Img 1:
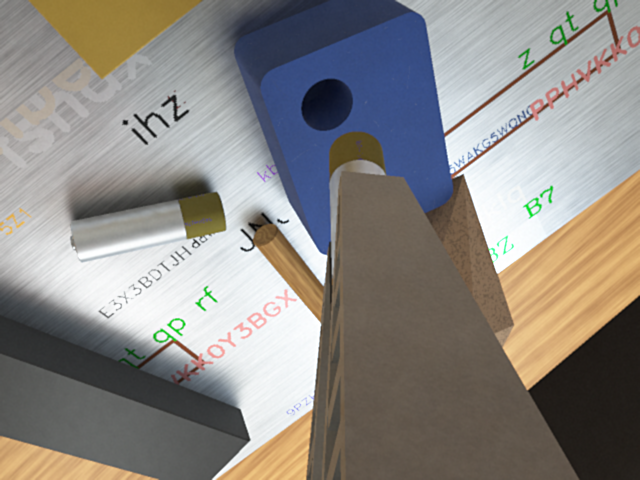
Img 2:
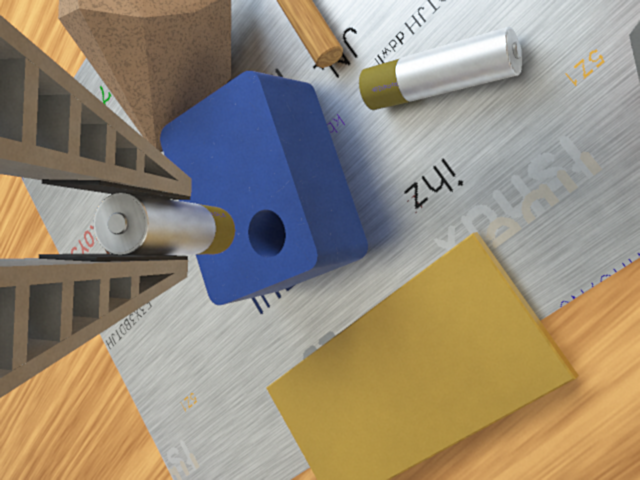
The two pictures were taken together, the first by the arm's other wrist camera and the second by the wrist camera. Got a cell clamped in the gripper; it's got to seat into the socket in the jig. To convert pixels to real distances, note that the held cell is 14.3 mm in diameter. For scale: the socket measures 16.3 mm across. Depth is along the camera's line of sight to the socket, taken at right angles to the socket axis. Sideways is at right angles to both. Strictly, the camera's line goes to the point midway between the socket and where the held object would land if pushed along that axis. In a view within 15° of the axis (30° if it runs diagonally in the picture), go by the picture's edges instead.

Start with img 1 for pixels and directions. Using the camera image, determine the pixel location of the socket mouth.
(327, 105)
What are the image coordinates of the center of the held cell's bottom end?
(355, 154)
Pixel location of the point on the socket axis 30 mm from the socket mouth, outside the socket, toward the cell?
(367, 148)
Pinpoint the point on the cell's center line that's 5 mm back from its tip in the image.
(356, 164)
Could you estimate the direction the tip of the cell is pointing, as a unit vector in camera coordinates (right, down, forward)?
[0.00, -0.63, 0.77]
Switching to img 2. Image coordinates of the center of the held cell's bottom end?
(213, 230)
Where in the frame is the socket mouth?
(266, 233)
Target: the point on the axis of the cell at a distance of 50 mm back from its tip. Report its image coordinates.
(119, 223)
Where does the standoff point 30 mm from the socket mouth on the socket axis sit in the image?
(203, 241)
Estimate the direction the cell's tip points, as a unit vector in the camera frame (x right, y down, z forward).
[0.27, 0.01, 0.96]
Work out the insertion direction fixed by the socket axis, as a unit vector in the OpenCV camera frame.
[0.57, -0.09, 0.82]
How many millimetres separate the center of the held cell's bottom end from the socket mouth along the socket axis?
27 mm
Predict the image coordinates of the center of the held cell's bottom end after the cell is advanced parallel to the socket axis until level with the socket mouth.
(270, 224)
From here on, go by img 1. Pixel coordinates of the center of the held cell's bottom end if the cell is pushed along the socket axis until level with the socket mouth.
(321, 115)
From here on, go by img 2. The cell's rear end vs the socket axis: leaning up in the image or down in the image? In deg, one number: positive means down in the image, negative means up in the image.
-4
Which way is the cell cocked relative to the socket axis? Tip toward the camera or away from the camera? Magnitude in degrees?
away, 19 deg
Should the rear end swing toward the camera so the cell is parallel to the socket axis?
no
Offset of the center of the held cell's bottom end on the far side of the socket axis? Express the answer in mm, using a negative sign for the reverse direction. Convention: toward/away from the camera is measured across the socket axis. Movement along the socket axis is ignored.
-2
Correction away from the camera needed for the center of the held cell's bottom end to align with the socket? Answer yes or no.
yes
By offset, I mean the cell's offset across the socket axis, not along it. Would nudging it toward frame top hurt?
Yes
